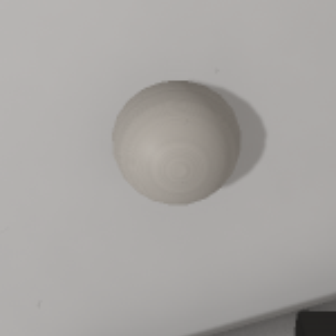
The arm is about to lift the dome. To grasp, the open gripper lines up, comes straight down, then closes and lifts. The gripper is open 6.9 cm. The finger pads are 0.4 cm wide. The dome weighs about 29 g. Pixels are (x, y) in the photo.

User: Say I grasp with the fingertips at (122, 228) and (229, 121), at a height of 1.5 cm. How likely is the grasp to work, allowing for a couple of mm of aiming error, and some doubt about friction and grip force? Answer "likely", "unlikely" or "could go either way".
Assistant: could go either way
